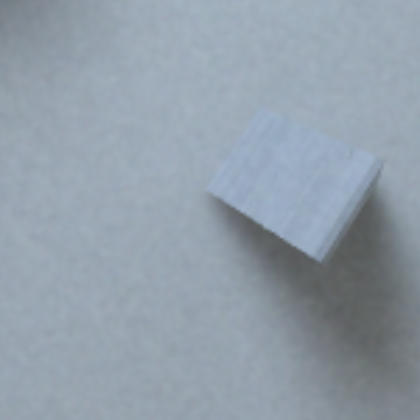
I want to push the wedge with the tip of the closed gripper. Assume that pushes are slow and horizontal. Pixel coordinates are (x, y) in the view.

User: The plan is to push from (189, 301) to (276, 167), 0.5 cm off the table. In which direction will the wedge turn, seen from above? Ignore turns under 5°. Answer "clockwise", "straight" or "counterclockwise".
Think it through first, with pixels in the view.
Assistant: In the view, it goes mostly up.
The center of mass is at (307, 191). Projected to the push's height, it's at (309, 195).
The push's line passes left of the center of mass.
Pushing up, left of the center of mass, turns it clockwise.
Answer: clockwise
